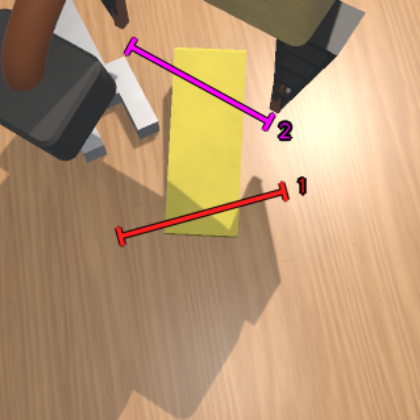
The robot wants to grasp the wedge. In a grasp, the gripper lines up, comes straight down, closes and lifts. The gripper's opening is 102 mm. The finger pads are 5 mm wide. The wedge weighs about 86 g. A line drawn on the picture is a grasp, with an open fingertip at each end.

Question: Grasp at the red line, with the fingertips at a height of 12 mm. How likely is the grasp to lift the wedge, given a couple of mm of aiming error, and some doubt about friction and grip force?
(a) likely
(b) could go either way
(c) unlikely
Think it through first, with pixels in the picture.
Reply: Open fingertips: [120, 236] and [283, 191]
Way in: clear.
Between the pads: nothing. They close 3 mm short of it.
Answer: c
